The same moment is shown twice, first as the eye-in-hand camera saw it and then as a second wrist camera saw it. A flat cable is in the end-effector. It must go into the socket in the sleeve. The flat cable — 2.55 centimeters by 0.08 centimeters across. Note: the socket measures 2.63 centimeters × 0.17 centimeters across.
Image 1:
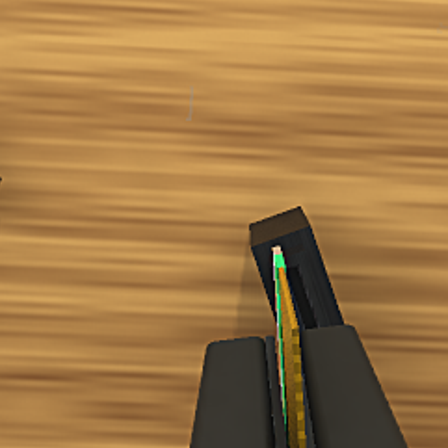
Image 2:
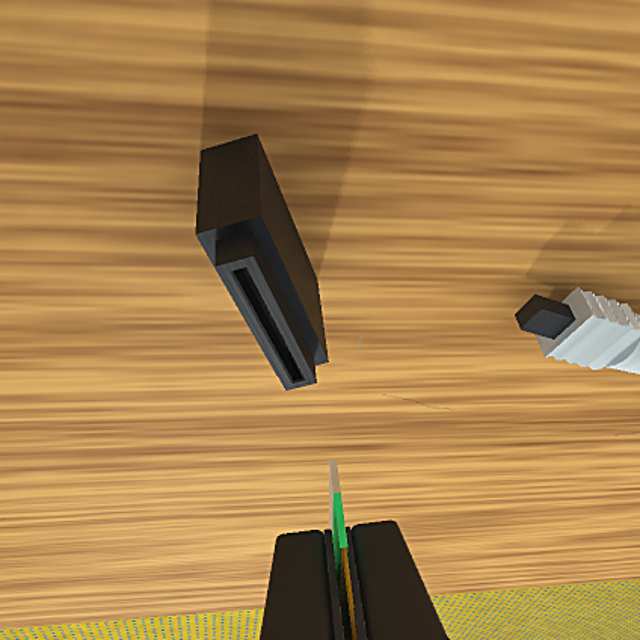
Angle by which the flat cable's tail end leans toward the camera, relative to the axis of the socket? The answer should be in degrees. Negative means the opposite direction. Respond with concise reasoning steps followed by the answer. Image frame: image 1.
Leading end at (283, 367)
10 mm back along its center line: (289, 404)
If it were straight, that would be at (289, 404)
The difference has a component of 0.0 px toward the camera
At about 10.88 px/mm, that's 0.0 / 10.88 = 0.0 mm
Its tail end leans asin(0.0 / 10) = 0° that way
So: 0
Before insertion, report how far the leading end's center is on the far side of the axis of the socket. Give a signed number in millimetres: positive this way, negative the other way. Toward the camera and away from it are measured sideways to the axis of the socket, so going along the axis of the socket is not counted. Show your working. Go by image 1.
Image 1: leading end at (283, 367), socket at (322, 361)
Image 2: leading end at (331, 509), socket at (271, 331)
Let g be the gap along the axis, d the offset away from image 1's camera, and s the offset to the right in image 1
s ≈ -4.7 mm
In image 1 it looks -0.7 mm out along the axis: 0.33 g + 0.94 d + 0.06 s = -0.7
In image 2 it looks 23.2 mm out along the axis: 0.76 g - 0.63 d + 0.13 s = 23.2
Solving: g = 24.0 mm, d = -8.9 mm
So: -8.9
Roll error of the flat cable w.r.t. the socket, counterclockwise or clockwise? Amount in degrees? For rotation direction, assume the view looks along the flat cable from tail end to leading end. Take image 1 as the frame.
15° clockwise
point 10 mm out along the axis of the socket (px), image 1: (331, 388)
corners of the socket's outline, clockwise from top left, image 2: (232, 272), (245, 269), (303, 379), (293, 382)
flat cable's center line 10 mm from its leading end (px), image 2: (341, 591)
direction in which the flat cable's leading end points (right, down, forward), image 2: [-0.11, -0.71, 0.70]
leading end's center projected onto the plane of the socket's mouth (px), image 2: (314, 360)
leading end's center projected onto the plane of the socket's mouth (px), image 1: (274, 306)
